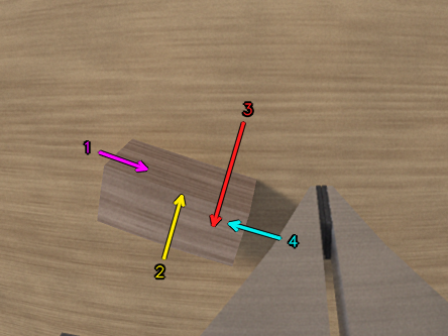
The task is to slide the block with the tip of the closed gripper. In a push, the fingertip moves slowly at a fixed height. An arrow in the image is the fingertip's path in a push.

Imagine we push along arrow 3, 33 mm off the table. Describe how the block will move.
It slides, and turns clockwise by about 35° (seen from above).
